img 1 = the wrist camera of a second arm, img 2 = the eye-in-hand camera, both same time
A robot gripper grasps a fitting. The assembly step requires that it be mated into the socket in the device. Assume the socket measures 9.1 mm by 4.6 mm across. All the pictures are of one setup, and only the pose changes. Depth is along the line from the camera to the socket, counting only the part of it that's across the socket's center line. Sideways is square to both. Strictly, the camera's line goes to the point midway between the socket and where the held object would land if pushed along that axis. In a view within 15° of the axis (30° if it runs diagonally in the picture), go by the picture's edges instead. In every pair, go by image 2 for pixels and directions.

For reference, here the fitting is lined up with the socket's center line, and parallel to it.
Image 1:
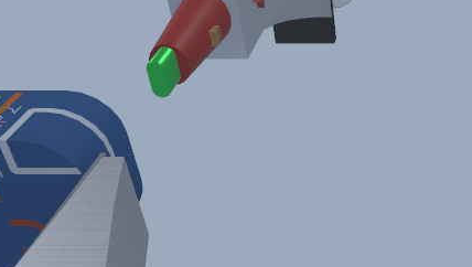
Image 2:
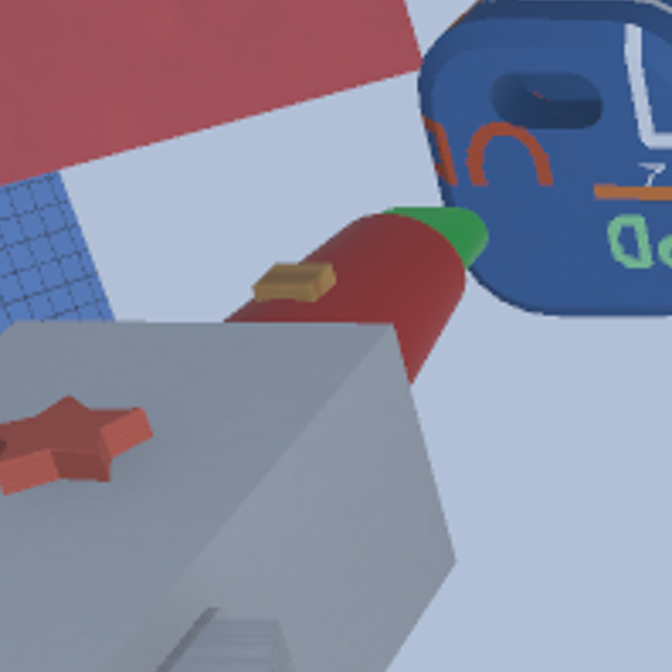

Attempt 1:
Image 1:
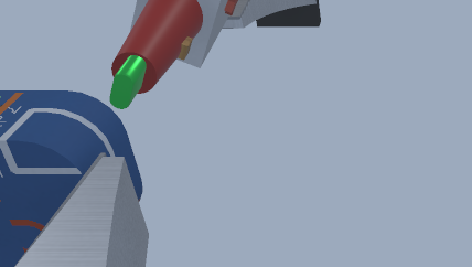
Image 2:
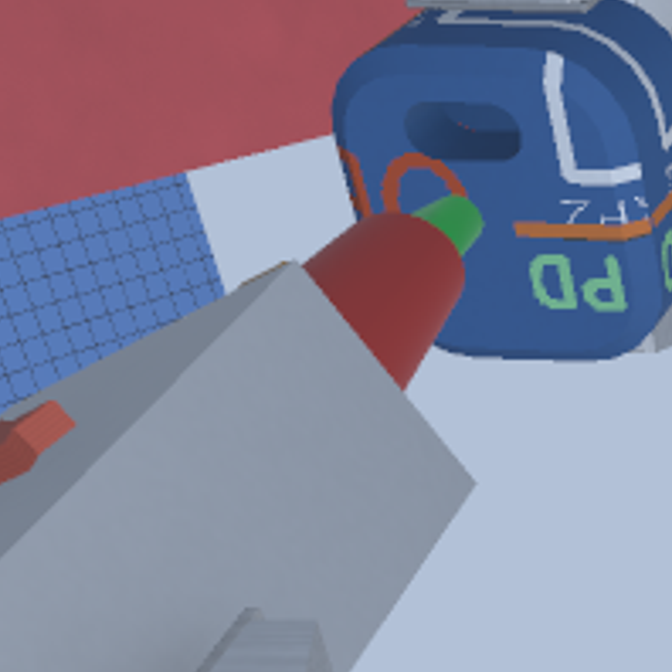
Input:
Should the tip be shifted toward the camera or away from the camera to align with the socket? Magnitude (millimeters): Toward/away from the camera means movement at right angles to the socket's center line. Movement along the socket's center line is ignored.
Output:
1.7 mm away
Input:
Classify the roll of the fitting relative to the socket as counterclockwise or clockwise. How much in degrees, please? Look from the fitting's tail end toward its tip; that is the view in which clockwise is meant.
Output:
26 degrees counterclockwise
